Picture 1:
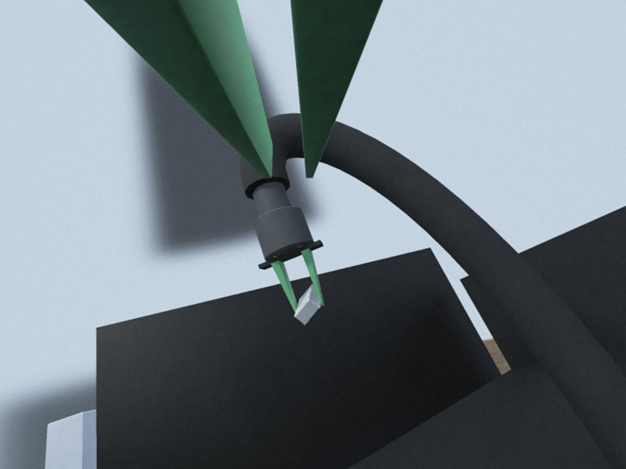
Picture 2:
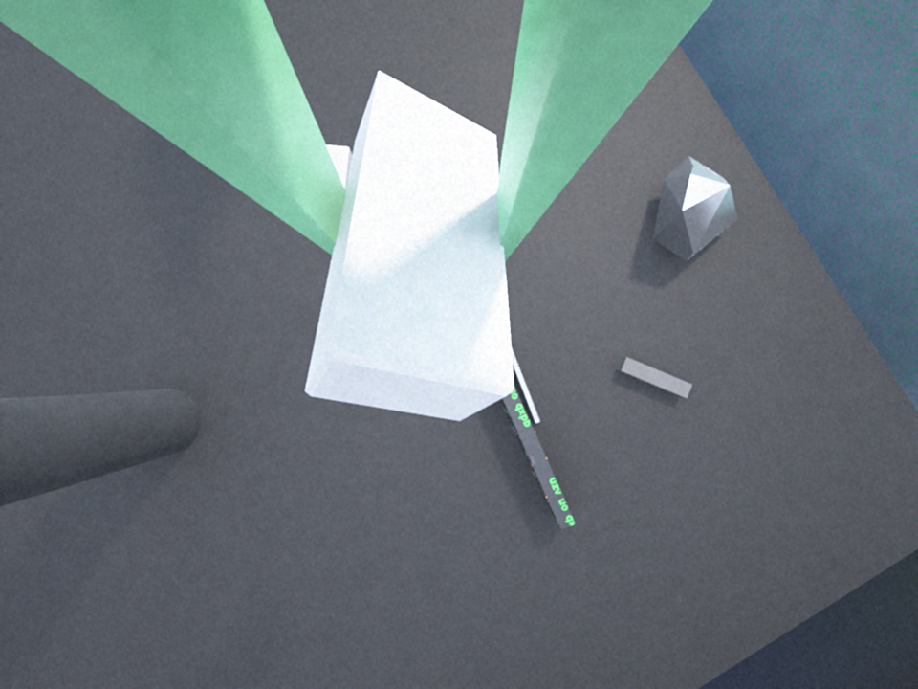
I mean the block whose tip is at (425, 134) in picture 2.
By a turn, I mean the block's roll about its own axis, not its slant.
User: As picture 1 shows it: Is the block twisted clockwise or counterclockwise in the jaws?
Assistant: Counterclockwise

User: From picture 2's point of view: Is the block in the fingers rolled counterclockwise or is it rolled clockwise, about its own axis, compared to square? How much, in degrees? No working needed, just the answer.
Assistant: 29.0 degrees clockwise

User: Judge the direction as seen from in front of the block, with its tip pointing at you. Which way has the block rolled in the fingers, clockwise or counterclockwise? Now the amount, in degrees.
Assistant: 29.0 degrees counterclockwise
